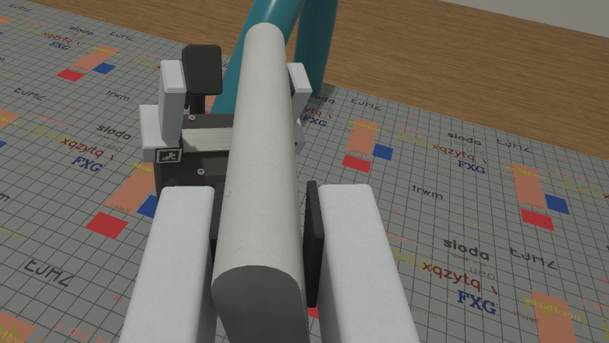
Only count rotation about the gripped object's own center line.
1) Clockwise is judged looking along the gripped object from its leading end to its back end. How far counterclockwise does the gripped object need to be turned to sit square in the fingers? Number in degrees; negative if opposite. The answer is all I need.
8
